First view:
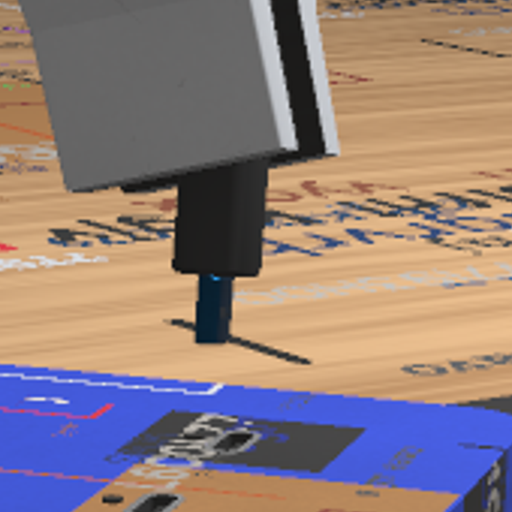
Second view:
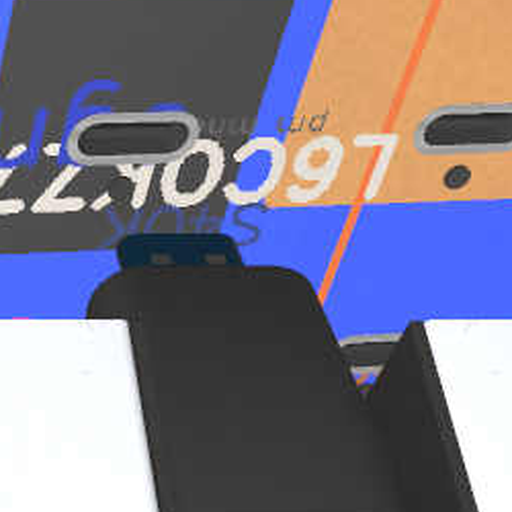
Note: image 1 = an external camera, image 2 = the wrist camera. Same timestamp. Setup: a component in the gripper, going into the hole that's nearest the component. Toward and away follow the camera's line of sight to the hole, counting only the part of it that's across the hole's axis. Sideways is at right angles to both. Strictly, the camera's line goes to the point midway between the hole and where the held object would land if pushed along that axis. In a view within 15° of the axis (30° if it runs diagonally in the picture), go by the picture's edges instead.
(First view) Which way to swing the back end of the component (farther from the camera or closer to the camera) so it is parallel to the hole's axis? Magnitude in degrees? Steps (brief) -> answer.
Tip at (211, 343)
10 mm back along its center line: (218, 244)
If it were straight, that would be at (214, 246)
The difference has a component of 2.9 px farther from the camera
At about 1.81 px/mm, that's 2.9 / 1.81 = 1.6 mm
Its back end leans asin(1.6 / 10) = 9° that way, so its tip points closer to the camera
Answer: 9° closer

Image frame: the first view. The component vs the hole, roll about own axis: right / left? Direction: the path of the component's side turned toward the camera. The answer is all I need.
Right

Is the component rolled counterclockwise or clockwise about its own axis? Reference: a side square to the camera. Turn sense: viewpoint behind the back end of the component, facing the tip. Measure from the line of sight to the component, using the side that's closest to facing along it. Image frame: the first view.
Clockwise

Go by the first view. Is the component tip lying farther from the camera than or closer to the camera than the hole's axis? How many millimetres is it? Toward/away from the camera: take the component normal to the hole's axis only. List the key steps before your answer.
The first view: tip at (211, 343), hole at (233, 442)
The second view: tip at (174, 246), hole at (133, 138)
Let g be the gap along the axis, d the offset away from the first view's camera, and s the offset to the right in the first view
s ≈ -2.5 mm
In the first view it looks 9.9 mm out along the axis: 0.97 g + 0.23 d = 9.9
In the second view it looks -1.6 mm across the axis (right is positive): -0.91 d + 0.42 s = -1.6
Solving: g = 10.1 mm, d = 0.6 mm
Answer: 0.6 mm farther

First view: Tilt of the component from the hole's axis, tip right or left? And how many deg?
3° left
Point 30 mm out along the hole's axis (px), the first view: (241, 148)
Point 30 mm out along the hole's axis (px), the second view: (309, 405)
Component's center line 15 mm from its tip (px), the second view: (224, 384)
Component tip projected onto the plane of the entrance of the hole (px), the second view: (125, 168)
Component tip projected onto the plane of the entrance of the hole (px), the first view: (208, 439)
